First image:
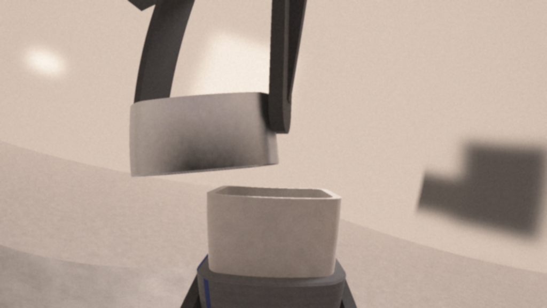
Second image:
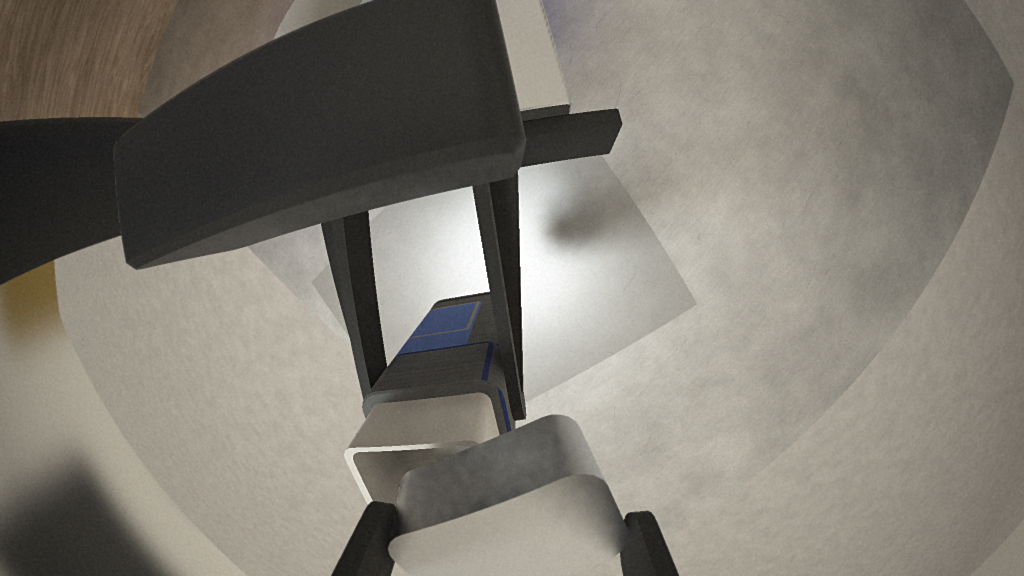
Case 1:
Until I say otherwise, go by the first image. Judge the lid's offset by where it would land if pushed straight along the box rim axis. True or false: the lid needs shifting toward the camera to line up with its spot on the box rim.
True

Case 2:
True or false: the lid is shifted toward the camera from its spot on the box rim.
False

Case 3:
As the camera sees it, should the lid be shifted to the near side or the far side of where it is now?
the near side

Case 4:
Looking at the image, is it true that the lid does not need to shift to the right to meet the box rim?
No

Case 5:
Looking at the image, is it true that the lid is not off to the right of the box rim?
Yes

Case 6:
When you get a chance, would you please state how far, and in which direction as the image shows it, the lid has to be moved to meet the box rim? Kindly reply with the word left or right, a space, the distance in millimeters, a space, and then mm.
right 19.1 mm

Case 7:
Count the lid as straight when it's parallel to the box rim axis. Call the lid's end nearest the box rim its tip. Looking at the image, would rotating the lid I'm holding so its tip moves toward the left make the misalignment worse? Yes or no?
No

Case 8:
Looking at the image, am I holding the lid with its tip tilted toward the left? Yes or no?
No

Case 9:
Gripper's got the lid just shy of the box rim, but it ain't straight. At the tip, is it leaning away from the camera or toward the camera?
Toward
